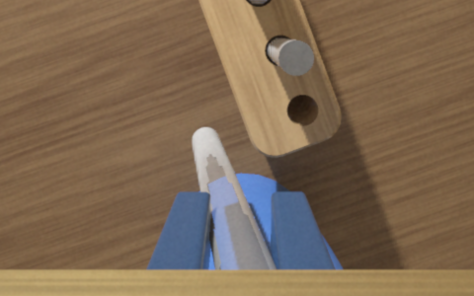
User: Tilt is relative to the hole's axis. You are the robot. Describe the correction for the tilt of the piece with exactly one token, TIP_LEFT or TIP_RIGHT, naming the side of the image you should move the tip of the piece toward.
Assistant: TIP_RIGHT
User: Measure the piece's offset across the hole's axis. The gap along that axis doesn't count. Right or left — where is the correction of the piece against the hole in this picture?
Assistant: Right
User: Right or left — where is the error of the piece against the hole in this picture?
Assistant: Left
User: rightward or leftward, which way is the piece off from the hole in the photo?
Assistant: leftward
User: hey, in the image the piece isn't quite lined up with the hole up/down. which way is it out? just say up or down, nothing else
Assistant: down
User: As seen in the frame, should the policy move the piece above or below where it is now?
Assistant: Above
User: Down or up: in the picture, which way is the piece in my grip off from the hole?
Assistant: down
